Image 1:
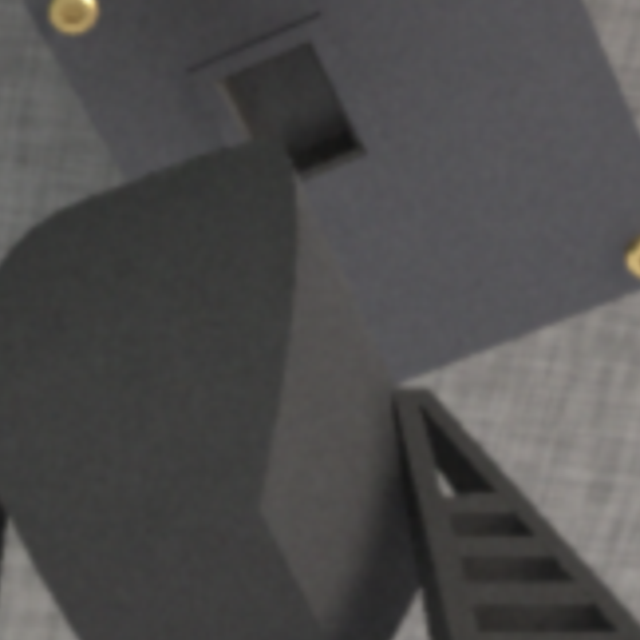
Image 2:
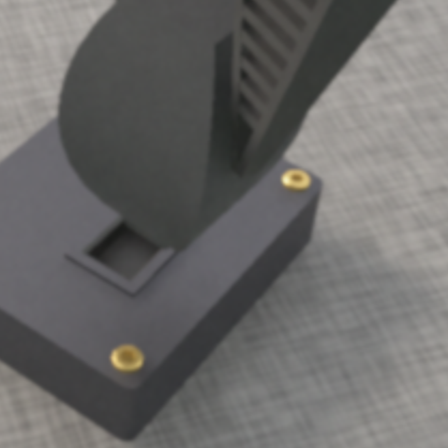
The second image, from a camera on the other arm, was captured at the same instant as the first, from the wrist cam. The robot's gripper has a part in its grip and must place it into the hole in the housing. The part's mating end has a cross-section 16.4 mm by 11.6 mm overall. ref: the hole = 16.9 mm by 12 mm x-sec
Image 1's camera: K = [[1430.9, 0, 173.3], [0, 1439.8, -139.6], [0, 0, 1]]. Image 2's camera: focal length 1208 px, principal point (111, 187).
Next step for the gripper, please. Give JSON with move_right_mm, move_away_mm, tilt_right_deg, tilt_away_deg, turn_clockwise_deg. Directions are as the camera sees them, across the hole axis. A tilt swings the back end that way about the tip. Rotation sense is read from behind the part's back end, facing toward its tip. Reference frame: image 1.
{"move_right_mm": 10.8, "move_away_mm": -1.3, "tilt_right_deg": 3, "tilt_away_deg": -1, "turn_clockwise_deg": -3}
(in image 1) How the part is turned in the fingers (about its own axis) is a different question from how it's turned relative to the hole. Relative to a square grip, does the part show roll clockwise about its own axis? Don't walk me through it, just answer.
No
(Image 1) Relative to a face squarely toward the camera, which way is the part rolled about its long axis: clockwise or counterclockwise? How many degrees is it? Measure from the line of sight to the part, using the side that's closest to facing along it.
25° counterclockwise
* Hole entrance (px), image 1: (291, 119)
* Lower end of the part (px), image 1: (212, 205)
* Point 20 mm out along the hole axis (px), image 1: (303, 206)
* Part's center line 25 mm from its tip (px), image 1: (207, 346)
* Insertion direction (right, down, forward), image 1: [0.00, -0.34, 0.94]
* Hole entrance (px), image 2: (130, 242)
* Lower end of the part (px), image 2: (167, 220)
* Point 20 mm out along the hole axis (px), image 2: (134, 178)
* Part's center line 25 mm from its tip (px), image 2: (181, 134)
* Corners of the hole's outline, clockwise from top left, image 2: (86, 251), (131, 208), (174, 232), (129, 277)
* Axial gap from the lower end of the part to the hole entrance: 16.3 mm
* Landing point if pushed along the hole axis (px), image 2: (162, 271)
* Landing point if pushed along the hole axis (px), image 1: (210, 134)
